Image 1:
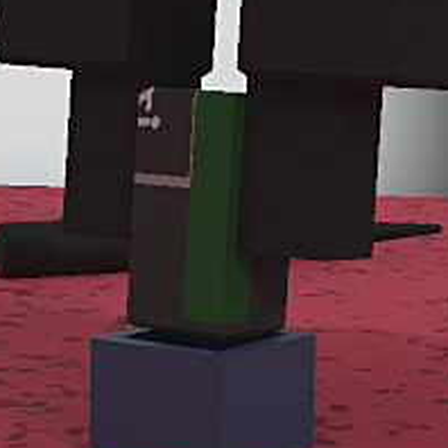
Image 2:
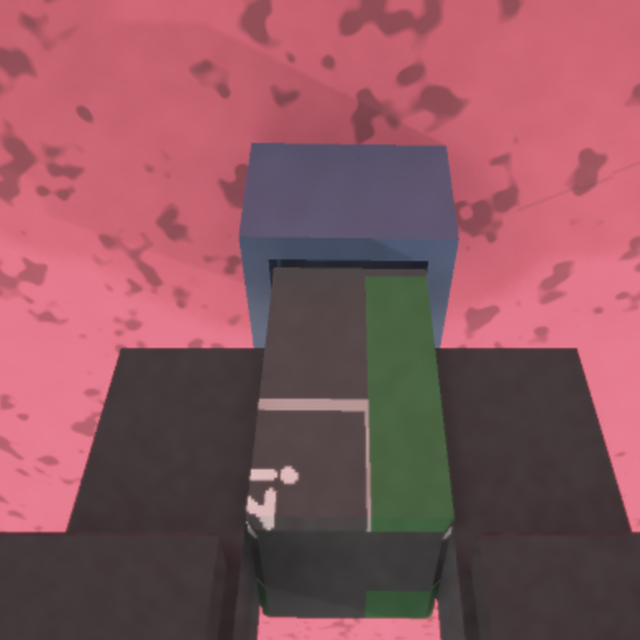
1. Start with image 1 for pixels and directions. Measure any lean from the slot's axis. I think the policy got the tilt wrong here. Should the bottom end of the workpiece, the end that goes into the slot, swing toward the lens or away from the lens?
away
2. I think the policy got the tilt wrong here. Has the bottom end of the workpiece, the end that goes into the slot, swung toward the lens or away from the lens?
toward
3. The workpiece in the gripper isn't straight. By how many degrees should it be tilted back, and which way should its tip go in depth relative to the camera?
4°, tip away from the camera
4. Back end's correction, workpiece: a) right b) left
b
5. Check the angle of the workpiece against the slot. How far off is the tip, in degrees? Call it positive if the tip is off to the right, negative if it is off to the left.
-3°
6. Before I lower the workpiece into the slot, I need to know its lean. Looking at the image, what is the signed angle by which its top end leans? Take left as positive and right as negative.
-3°
